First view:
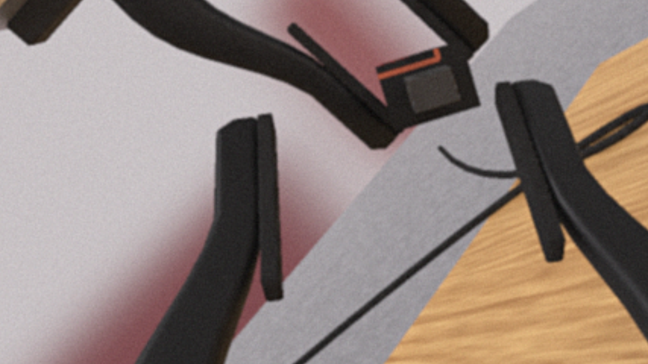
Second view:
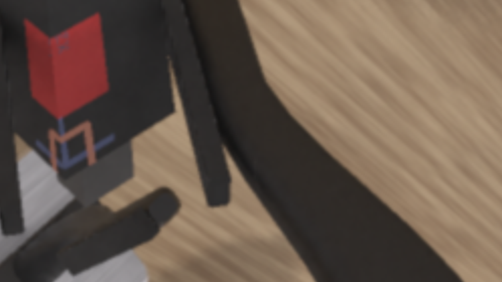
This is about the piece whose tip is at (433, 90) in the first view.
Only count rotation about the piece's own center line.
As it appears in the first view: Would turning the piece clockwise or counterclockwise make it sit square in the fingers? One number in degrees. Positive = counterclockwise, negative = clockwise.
30.3
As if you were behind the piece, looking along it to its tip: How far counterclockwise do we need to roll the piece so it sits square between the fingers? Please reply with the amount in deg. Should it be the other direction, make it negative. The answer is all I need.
-30.3
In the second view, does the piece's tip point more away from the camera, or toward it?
away
